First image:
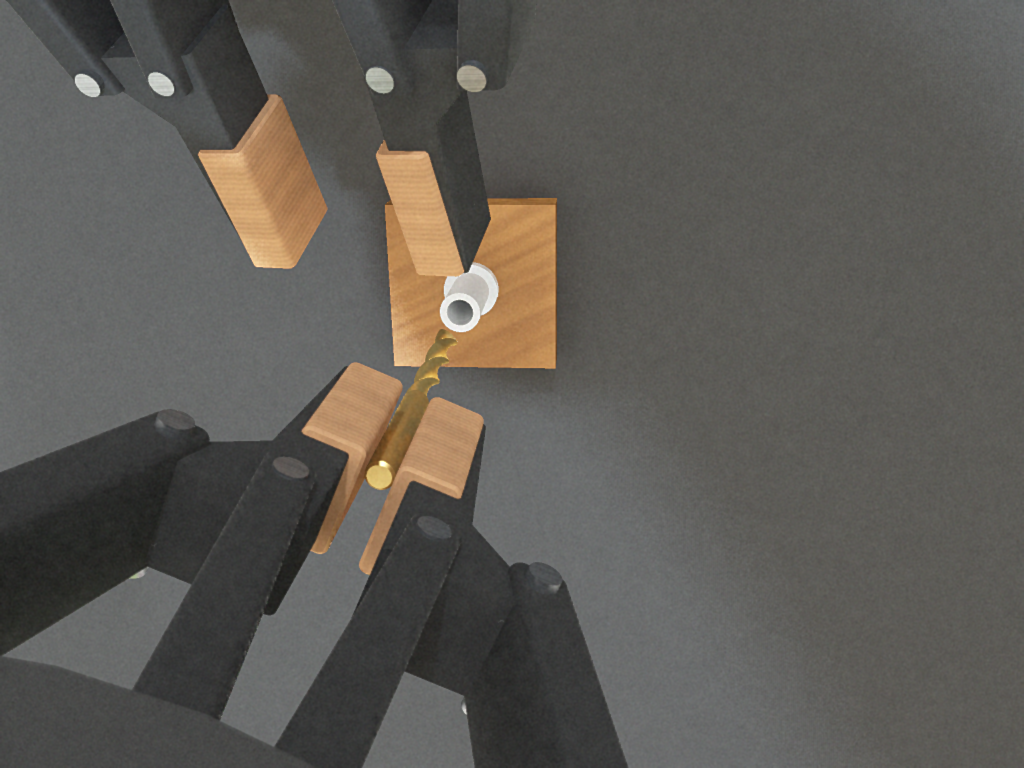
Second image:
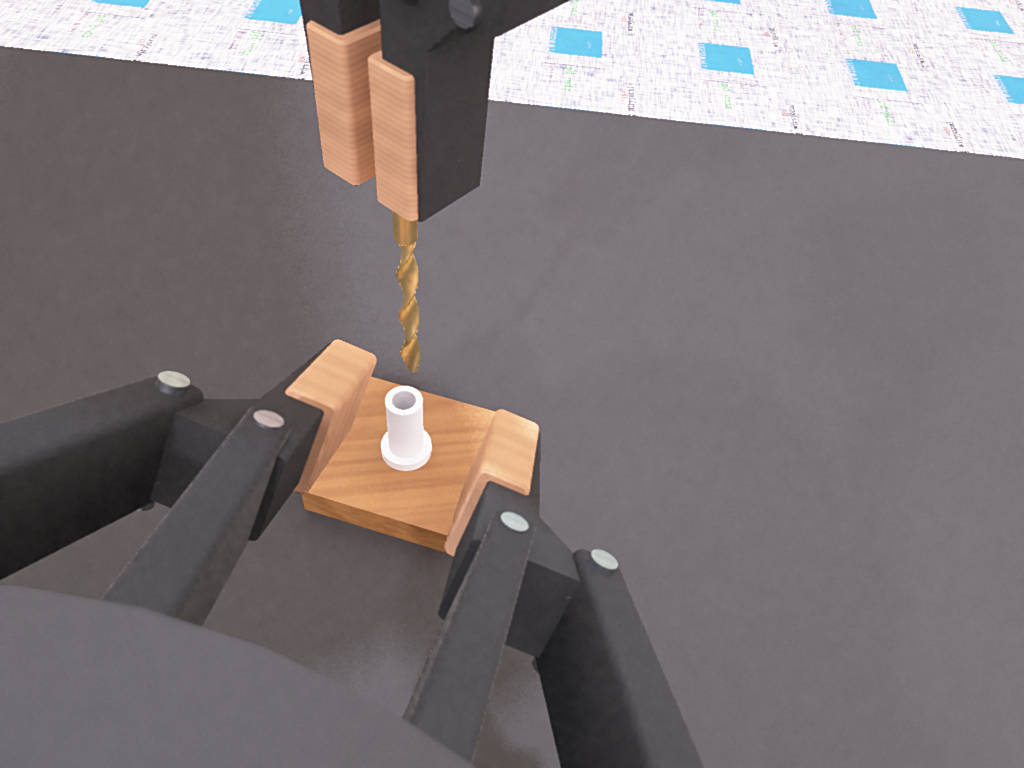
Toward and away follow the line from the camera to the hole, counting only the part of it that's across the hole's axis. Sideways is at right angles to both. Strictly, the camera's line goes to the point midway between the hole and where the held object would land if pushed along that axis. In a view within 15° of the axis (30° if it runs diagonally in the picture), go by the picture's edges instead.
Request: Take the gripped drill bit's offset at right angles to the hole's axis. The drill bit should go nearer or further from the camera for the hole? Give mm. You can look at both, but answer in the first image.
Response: Nearer, 2.7 mm.

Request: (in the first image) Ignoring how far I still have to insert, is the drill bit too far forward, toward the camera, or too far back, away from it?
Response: It's too far back.

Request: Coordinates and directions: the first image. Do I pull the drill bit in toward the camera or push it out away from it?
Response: Pull it in toward the camera, 2.7 mm.
